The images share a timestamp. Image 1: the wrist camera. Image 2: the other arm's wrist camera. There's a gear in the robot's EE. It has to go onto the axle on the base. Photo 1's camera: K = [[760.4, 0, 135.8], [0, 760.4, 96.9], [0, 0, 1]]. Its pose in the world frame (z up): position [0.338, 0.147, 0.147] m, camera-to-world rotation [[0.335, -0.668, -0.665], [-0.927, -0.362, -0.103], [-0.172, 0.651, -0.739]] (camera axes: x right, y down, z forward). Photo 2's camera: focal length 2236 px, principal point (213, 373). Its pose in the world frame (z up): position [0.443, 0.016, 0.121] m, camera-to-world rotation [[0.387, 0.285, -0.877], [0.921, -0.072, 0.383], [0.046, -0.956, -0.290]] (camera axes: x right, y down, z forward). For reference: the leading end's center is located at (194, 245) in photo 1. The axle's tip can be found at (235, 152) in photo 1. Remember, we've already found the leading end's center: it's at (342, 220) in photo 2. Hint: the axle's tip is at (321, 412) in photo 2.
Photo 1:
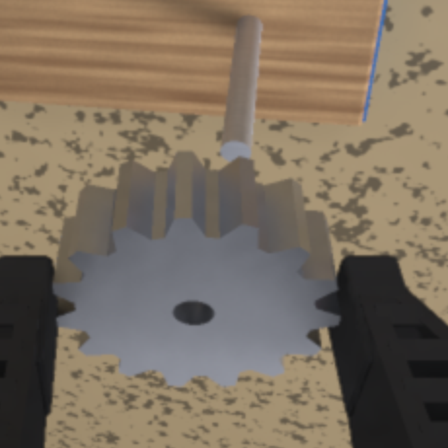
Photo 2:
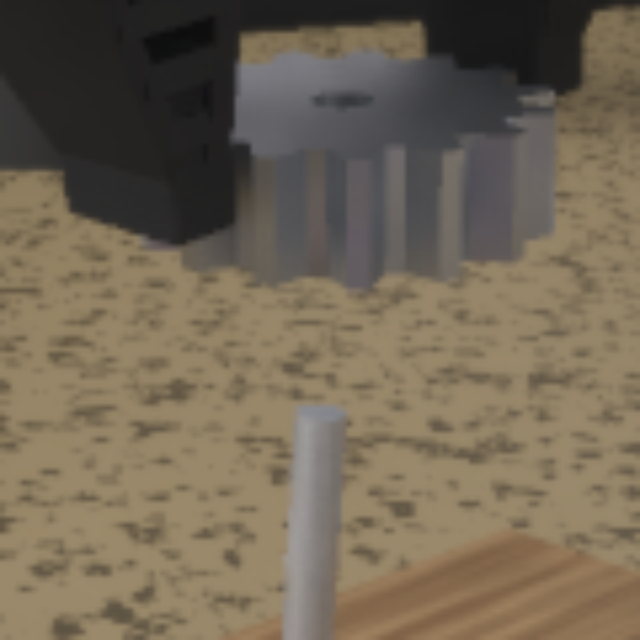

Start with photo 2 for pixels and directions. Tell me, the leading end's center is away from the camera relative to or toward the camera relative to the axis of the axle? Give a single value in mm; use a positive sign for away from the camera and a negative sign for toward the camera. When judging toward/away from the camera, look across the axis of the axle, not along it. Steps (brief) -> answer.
Photo 2: leading end at (342, 220), axle at (321, 412)
Photo 1: leading end at (194, 245), axle at (235, 152)
Let g be the gap along the axis, d the offset away from photo 2's camera, and s the offset to the right in photo 2
s ≈ 0.9 mm
In photo 2 it looks 19.8 mm out along the axis: 0.95 g + 0.3 d = 19.8
In photo 1 it looks -5.0 mm across the axis (right is positive): -0.73 d - 0.68 s = -5.0
Solving: g = 18.9 mm, d = 6.0 mm
So: 6.0
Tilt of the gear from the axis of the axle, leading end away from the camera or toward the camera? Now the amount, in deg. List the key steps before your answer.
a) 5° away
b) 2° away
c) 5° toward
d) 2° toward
If it were straight, the gear would be seen about 77° from end-on
It's seen about 72° from end-on
Its tail end leans 77 - 72 = 5° toward the camera, so its leading end points away from the camera
So: a
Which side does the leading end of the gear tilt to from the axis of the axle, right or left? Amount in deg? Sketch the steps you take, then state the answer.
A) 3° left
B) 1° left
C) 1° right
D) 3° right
Leading end at (342, 220)
10 mm back along its center line: (342, 125)
If it were straight, that would be at (348, 123)
The difference has a component of 6.2 px left
At about 9.93 px/mm, that's 6.2 / 9.93 = 0.6 mm
Its tail end leans asin(0.6 / 10) = 3° that way, so its leading end points right
So: D
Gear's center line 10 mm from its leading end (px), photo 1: (193, 298)
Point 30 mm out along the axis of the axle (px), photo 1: (220, 296)
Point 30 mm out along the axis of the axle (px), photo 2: (339, 122)
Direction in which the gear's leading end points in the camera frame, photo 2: [0.02, 0.93, 0.37]
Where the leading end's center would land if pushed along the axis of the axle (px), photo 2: (331, 395)
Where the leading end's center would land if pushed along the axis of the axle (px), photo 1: (206, 162)
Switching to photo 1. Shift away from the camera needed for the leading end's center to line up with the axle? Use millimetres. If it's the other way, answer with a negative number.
-3.5
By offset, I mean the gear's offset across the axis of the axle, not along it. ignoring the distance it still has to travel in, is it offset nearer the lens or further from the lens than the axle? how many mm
further from the lens, 3.5 mm
